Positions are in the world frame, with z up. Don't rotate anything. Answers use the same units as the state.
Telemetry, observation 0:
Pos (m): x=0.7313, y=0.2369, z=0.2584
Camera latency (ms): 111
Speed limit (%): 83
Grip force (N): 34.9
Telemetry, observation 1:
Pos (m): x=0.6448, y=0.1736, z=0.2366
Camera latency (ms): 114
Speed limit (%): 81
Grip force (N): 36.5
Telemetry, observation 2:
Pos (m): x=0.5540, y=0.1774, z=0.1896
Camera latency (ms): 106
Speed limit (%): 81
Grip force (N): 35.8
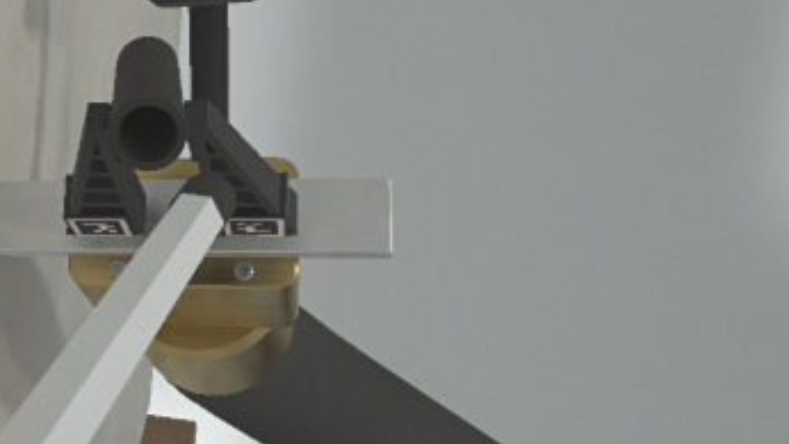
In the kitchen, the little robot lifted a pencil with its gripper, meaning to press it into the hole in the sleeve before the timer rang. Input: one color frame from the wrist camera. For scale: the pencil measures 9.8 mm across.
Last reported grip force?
35.8 N
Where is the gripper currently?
x=0.5540, y=0.1774, z=0.1896
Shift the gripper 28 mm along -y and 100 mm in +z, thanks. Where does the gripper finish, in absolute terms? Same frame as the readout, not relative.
x=0.5540, y=0.1494, z=0.2896
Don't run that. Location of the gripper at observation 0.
x=0.7313, y=0.2369, z=0.2584
